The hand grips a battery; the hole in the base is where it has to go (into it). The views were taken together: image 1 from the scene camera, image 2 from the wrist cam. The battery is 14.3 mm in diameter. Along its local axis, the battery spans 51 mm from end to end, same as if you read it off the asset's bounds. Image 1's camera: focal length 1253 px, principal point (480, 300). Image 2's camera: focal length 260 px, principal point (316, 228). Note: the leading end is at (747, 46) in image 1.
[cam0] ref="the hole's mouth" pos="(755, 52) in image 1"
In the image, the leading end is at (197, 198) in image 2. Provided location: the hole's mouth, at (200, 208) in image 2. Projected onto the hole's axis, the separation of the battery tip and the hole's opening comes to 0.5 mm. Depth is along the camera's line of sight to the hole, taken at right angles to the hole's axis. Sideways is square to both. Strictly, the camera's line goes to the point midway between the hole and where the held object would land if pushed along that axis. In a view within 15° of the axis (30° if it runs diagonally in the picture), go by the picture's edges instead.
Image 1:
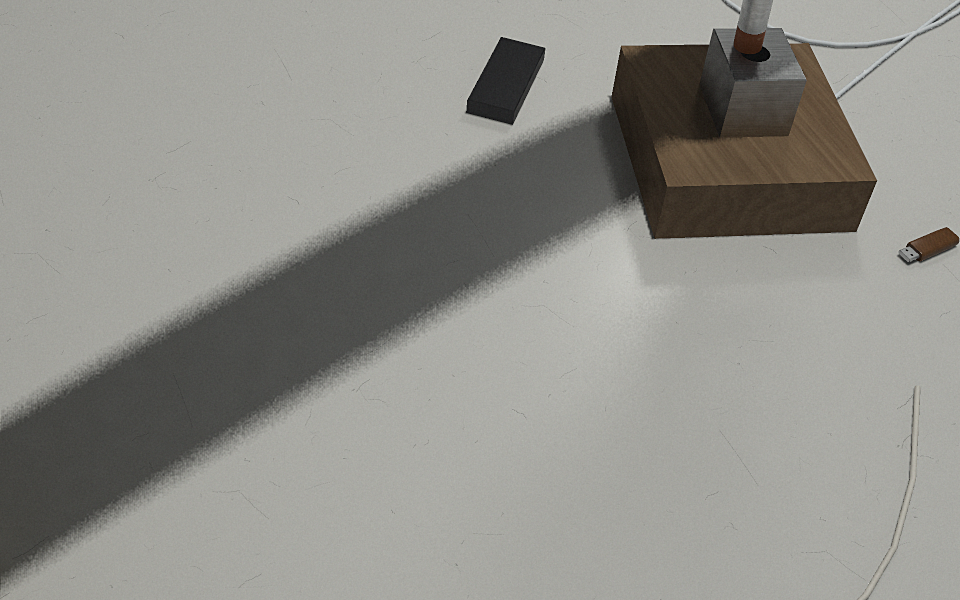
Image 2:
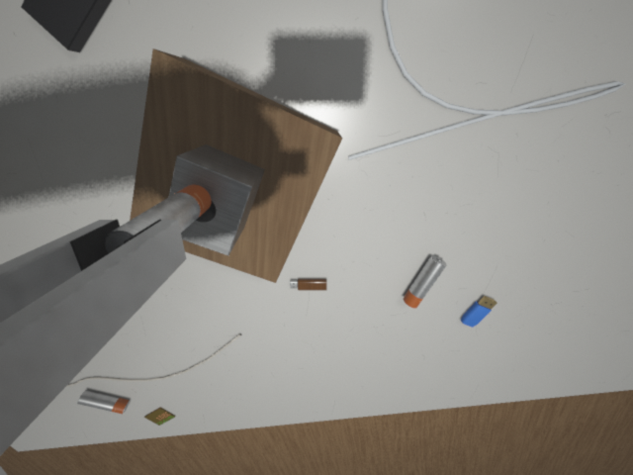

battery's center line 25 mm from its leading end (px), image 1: (757, 4)
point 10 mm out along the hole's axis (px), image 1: (759, 36)
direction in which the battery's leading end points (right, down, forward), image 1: [-0.03, 0.66, 0.75]
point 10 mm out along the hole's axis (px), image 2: (192, 216)
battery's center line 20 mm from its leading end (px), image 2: (175, 214)
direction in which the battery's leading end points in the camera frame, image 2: [0.05, -0.44, 0.90]
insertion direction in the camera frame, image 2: [0.00, -0.44, 0.90]
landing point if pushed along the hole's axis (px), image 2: (197, 198)
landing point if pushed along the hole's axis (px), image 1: (747, 46)
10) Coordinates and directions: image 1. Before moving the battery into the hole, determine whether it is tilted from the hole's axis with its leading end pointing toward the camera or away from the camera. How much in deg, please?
away, 2 degrees
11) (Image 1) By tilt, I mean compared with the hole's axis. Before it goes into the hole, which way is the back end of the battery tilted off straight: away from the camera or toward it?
The back end is tilted 2° toward the camera.
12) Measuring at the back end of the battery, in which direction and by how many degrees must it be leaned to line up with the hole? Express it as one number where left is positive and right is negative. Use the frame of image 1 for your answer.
-2°
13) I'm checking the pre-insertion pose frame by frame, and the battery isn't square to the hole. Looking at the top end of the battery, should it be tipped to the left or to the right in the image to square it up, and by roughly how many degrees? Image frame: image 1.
To the right, about 2°
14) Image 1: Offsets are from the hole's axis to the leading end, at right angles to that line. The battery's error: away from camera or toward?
Away from the camera.
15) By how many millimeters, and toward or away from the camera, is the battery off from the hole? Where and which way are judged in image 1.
3.4 mm away from the camera.
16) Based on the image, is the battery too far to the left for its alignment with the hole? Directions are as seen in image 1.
Yes
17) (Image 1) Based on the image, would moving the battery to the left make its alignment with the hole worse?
Yes
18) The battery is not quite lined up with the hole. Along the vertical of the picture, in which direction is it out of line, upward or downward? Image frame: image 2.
Upward
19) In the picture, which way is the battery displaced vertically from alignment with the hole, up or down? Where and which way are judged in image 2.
Up
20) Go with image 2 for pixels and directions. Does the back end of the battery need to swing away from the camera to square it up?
No
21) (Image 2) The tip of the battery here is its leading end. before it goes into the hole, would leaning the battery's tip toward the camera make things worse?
yes
